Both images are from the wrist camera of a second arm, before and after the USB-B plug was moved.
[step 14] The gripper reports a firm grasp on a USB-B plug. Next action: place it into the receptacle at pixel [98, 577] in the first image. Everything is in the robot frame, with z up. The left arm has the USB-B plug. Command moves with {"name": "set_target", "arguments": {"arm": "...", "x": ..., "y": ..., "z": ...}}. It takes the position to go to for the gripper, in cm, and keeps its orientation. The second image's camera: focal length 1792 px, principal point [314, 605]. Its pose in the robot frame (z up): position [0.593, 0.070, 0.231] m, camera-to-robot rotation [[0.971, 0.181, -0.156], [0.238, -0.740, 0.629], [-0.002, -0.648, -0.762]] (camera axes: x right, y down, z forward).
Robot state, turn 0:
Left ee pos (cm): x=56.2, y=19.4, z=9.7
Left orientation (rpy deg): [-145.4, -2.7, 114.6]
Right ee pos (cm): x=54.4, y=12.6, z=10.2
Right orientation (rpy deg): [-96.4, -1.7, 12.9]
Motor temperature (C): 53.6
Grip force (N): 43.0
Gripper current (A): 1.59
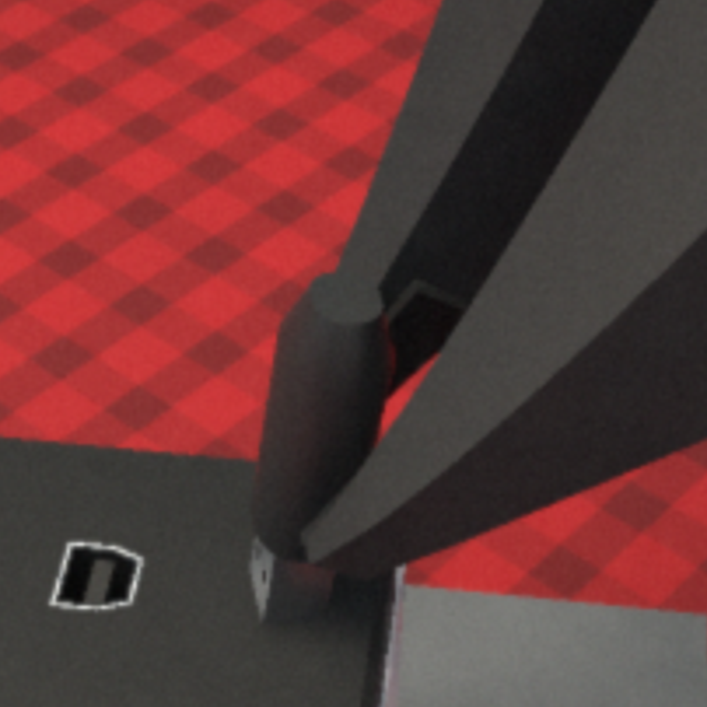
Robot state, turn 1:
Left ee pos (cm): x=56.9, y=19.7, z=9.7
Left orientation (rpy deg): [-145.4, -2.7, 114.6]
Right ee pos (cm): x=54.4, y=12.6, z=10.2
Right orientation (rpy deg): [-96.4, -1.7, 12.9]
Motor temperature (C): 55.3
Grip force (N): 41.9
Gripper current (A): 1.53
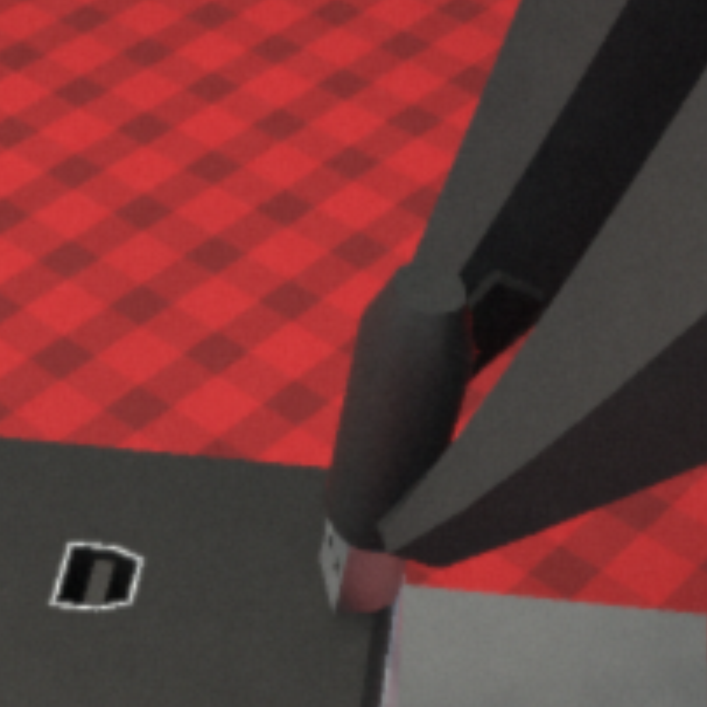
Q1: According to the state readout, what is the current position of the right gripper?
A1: x=54.4, y=12.6, z=10.2
